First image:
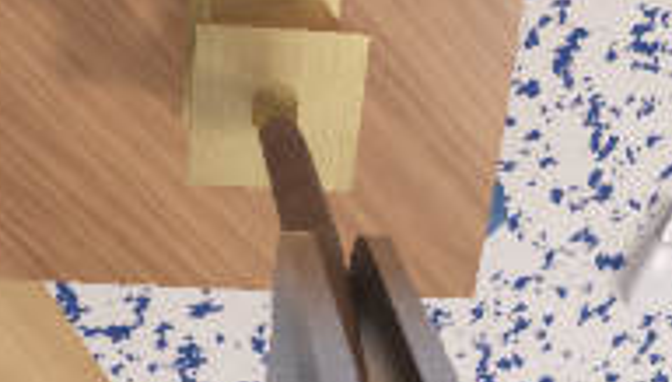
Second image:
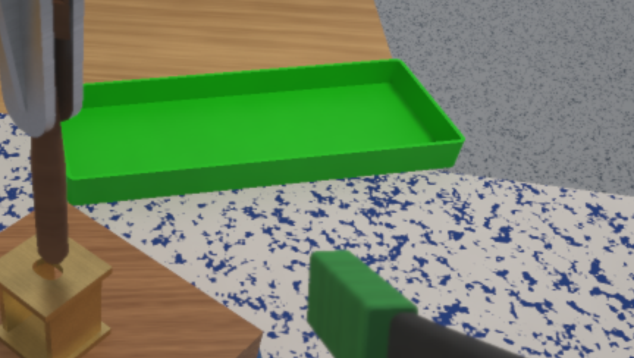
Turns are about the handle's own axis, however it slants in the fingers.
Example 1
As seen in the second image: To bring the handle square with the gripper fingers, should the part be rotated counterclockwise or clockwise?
Clockwise
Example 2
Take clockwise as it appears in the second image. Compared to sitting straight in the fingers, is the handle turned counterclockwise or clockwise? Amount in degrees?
32 degrees counterclockwise
